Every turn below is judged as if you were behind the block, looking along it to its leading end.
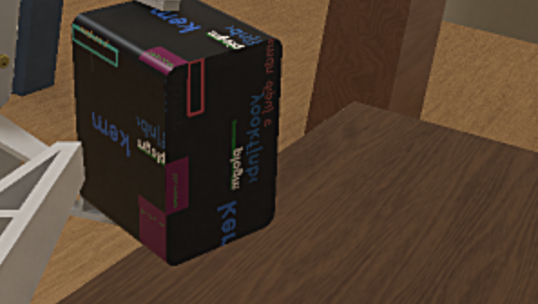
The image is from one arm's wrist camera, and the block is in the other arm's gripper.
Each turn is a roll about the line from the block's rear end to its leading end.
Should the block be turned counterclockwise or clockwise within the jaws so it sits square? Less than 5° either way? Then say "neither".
Counterclockwise
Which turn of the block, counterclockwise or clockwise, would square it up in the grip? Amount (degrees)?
Counterclockwise, 12°
